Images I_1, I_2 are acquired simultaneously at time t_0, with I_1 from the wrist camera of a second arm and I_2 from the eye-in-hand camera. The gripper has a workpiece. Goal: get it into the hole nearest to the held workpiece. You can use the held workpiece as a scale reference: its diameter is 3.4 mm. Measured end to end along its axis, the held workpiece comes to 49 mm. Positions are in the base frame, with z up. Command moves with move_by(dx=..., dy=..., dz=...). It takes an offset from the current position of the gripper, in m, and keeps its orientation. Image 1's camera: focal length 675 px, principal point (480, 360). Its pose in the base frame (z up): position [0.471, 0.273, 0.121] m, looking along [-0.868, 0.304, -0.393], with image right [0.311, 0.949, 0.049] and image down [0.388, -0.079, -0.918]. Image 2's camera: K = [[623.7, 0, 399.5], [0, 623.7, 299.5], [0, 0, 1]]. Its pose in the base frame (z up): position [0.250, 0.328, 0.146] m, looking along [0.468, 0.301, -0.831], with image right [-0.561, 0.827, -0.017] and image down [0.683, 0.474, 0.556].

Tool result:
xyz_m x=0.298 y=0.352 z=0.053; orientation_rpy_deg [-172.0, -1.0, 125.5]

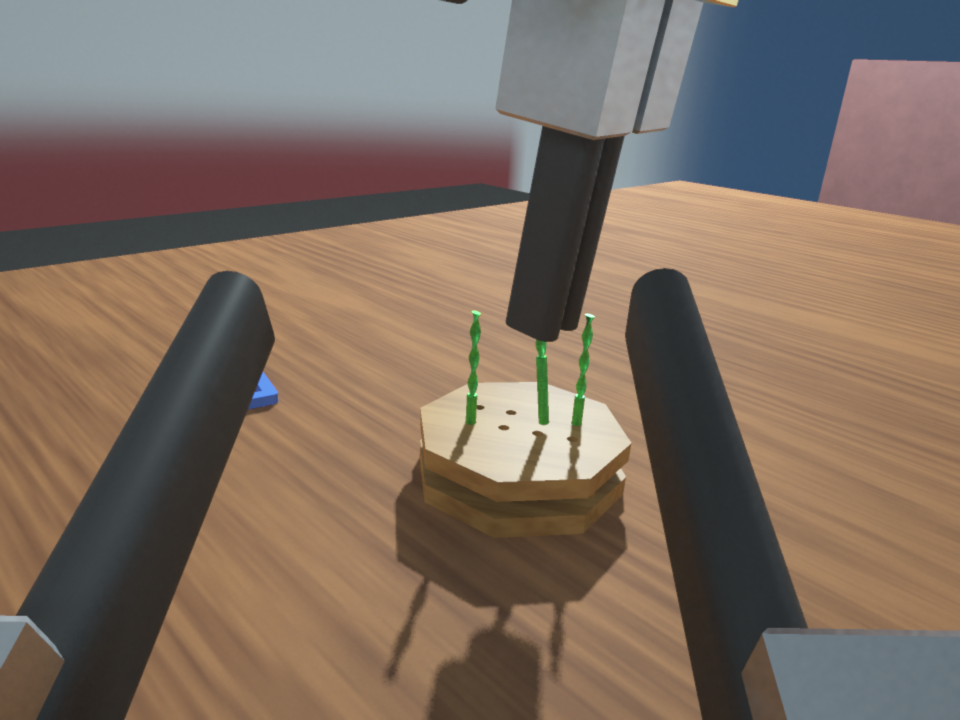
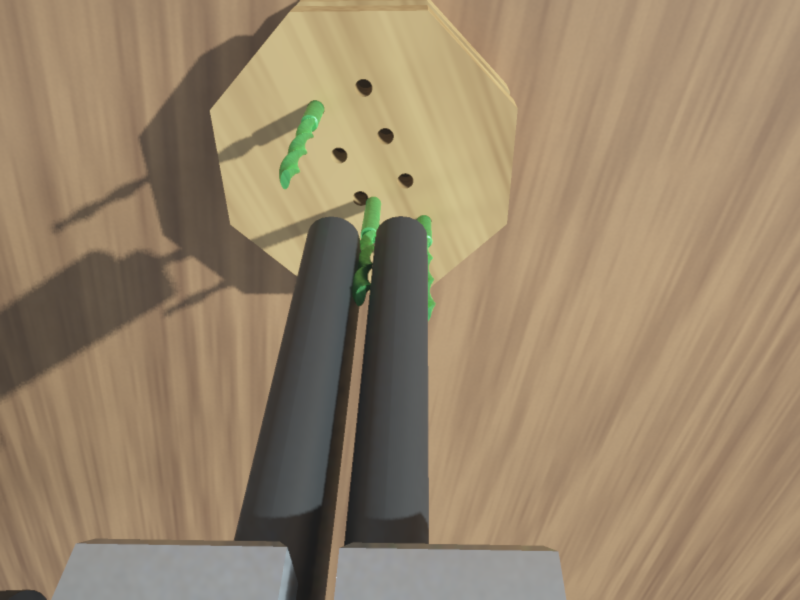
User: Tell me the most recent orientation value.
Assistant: [-172.0, -1.0, 125.5]

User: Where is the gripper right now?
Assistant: x=0.298 y=0.352 z=0.053

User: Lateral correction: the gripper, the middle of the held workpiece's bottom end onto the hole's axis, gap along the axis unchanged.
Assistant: move_by(dx=0.002, dy=-0.003, dz=0.000)
